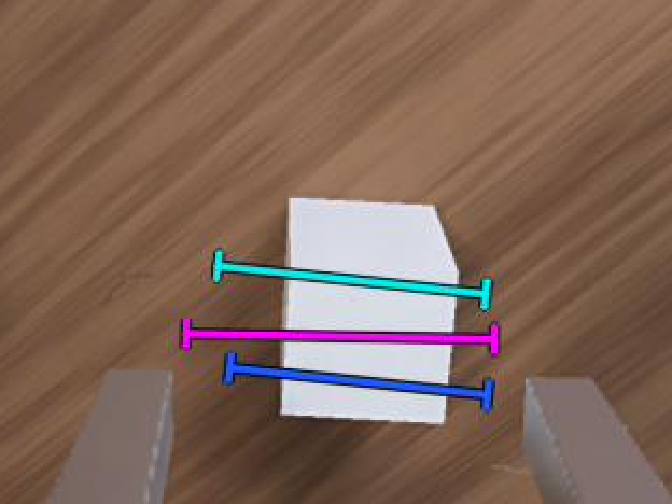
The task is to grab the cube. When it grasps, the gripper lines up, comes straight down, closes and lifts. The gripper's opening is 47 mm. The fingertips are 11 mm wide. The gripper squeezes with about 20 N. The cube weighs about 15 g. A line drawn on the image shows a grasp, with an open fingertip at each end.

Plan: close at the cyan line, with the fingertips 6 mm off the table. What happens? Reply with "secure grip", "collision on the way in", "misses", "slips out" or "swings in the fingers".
secure grip
